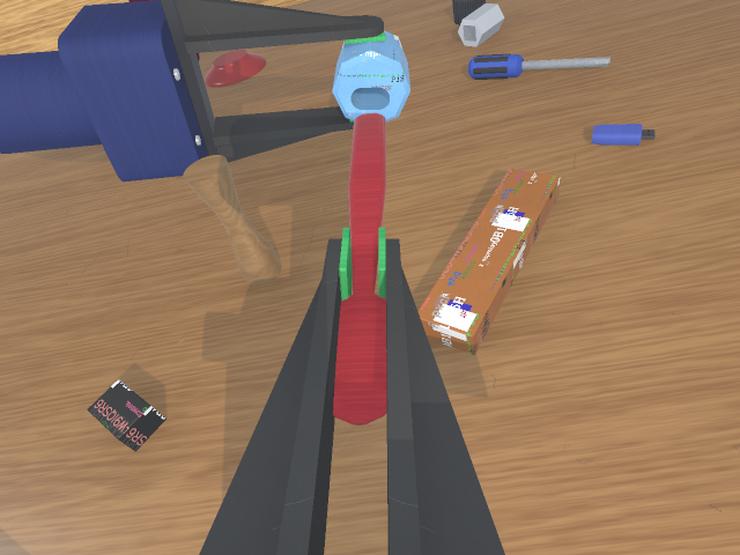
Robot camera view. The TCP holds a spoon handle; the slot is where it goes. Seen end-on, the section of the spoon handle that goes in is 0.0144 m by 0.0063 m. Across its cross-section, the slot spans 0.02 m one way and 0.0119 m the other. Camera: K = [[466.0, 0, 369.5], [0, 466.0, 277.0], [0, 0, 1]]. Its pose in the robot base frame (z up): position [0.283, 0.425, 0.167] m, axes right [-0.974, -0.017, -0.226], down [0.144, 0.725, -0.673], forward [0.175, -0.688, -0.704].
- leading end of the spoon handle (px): (369, 117)
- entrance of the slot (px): (370, 99)
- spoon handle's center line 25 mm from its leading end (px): (368, 147)
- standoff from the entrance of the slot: 32.0 mm
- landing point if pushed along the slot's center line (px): (370, 85)
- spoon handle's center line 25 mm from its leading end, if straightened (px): (368, 146)

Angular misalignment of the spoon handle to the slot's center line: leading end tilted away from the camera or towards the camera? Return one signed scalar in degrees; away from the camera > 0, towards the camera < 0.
-1

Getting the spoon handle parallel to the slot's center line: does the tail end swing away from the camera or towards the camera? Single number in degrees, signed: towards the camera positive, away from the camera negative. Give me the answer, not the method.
1

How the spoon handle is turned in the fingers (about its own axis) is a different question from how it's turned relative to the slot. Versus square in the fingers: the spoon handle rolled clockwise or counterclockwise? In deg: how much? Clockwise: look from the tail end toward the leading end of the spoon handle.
5° counterclockwise

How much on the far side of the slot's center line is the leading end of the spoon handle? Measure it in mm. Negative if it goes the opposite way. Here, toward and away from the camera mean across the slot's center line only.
-6.8

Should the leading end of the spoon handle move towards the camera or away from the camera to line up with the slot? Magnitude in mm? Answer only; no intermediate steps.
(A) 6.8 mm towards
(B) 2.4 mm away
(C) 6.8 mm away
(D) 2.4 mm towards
C

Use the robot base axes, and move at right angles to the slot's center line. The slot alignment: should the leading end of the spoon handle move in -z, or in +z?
-z

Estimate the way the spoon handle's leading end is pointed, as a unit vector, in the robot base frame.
[-0.01, -1.00, 0.02]

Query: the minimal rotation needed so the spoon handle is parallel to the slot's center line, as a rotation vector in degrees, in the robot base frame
[1, 0, 0]

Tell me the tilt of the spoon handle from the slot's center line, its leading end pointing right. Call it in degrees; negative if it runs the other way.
0

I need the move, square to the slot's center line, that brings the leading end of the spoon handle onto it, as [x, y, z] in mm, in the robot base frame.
[1.8, 0.0, -6.6]

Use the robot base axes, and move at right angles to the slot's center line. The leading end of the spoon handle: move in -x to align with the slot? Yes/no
no
